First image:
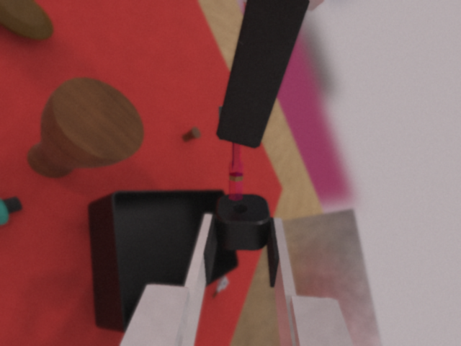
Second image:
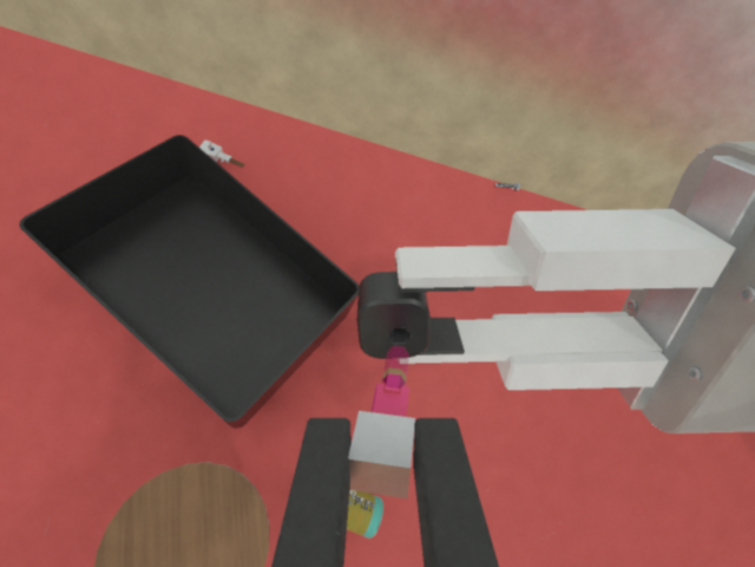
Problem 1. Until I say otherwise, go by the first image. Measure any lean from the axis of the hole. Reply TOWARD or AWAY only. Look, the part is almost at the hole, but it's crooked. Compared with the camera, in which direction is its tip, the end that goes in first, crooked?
TOWARD

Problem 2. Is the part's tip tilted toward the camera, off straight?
Yes.

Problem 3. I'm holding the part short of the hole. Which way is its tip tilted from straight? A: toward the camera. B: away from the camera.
A

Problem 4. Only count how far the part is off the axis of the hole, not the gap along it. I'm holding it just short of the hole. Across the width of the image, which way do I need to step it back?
To the right.

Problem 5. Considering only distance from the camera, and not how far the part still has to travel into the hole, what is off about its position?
It is too far from the camera
